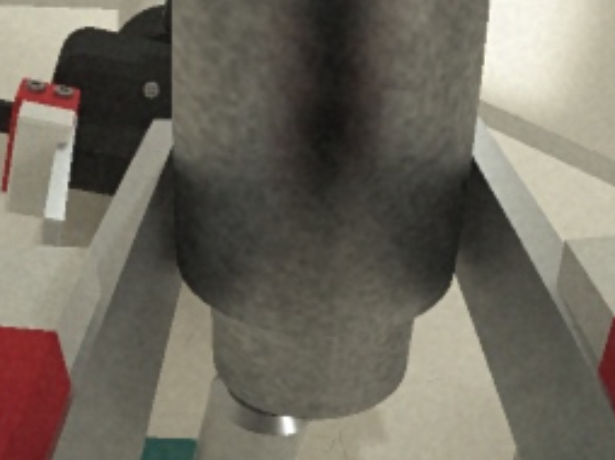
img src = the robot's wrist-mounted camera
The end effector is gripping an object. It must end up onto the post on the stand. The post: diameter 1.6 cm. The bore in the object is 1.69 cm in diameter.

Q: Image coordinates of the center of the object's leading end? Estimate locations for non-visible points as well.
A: (310,354)

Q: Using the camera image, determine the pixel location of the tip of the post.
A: (266,387)

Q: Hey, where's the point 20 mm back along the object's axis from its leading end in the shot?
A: (317,234)

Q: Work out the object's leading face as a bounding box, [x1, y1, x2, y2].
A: [213, 301, 406, 420]

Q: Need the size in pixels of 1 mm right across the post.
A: 6.8

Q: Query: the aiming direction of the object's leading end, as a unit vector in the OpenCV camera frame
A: [-0.05, 0.96, 0.28]

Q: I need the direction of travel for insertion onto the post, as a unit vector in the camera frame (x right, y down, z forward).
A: [-0.26, 0.93, 0.26]

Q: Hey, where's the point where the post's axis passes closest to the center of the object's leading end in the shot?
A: (277,349)

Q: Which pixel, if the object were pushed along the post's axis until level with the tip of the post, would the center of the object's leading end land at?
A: (297,393)

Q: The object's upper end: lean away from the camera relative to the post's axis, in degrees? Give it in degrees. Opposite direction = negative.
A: -3

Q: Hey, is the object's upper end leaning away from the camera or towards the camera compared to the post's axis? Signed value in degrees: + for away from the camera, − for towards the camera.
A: -3

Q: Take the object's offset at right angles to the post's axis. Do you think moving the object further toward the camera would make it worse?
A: No

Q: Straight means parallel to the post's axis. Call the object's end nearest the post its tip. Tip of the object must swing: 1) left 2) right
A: 1

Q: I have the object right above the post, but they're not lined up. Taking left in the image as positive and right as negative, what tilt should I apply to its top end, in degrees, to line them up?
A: -12°
